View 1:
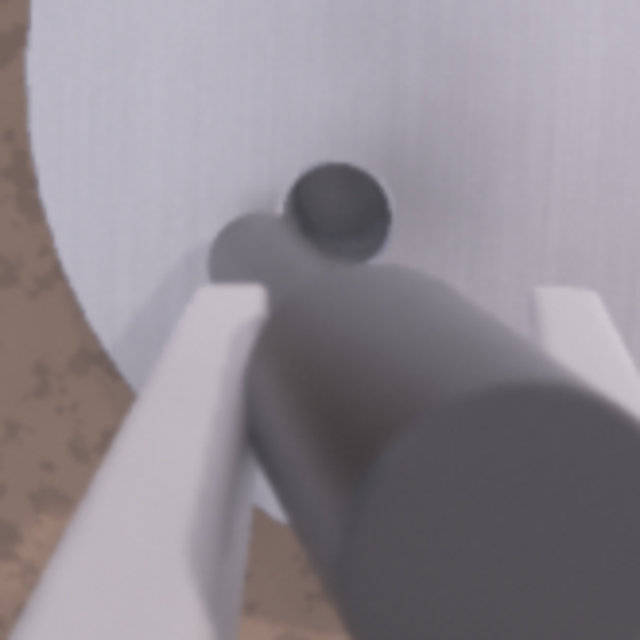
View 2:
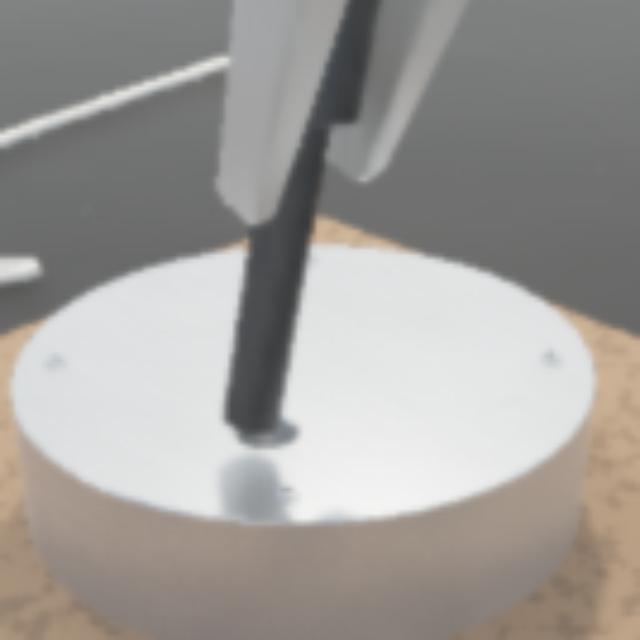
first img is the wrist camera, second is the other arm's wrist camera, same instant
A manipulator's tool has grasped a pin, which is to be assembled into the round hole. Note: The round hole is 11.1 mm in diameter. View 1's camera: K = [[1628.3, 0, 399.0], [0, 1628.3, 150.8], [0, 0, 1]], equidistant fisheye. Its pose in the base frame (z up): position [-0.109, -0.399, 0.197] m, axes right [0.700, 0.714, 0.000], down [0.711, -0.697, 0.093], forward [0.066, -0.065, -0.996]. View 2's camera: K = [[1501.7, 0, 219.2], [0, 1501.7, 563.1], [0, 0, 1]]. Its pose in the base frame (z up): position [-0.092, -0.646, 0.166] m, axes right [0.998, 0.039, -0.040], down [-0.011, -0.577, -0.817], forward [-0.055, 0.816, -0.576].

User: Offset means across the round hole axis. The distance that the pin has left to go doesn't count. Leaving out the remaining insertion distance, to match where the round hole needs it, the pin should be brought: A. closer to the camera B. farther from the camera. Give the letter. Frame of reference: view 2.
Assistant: B
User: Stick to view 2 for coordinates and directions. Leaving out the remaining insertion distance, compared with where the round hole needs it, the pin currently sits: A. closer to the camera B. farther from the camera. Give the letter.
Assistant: A
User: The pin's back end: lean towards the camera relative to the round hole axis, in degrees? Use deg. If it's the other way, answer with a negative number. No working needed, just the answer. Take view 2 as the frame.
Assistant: -9
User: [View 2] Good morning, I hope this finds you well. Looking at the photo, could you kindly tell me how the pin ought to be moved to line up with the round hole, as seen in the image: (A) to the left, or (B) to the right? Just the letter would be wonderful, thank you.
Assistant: B
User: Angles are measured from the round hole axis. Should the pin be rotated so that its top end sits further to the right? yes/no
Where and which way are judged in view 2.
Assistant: no
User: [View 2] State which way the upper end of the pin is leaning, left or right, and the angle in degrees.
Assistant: Right, 10 degrees
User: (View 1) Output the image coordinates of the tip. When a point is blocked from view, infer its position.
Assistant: [258, 262]
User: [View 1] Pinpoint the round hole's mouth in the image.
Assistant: [336, 217]
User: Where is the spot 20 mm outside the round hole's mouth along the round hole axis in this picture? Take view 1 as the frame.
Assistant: [327, 247]
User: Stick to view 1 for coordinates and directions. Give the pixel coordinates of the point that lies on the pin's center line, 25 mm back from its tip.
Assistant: [303, 314]
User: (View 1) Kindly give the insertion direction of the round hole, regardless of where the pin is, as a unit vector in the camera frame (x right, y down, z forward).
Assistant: [0.00, -0.09, 1.00]
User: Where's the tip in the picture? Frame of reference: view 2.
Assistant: [250, 424]
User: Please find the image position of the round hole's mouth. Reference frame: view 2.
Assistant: [267, 431]
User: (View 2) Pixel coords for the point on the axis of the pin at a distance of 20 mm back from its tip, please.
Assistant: [268, 310]
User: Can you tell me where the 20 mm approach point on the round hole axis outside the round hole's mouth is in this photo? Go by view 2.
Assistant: [264, 327]
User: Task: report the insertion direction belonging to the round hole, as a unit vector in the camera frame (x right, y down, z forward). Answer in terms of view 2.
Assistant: [0.04, 0.82, 0.58]
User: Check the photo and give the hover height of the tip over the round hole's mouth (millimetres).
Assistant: 5.9
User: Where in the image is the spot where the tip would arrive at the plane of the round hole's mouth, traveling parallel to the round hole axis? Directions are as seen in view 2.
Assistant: [251, 454]
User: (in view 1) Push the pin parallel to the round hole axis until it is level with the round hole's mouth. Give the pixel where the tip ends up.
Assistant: [263, 253]
